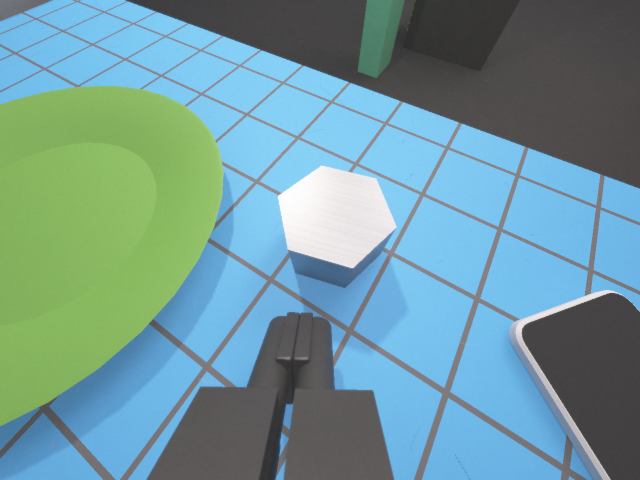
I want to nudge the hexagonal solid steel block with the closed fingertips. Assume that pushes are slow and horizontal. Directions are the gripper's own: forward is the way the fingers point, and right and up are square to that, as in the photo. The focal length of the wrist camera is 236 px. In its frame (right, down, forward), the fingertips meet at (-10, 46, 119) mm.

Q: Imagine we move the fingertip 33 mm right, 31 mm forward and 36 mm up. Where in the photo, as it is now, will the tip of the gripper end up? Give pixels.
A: (360, 246)

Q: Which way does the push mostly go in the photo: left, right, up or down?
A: up

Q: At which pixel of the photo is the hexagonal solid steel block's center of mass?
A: (333, 228)

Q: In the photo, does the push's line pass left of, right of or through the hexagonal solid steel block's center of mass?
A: Right of it

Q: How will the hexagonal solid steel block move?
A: It slides, and turns counterclockwise by about 35° (seen from above).

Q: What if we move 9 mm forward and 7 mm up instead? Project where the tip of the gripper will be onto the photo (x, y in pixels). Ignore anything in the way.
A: (301, 310)

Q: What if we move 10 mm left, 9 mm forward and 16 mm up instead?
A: (283, 293)

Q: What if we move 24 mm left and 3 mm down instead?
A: (252, 335)
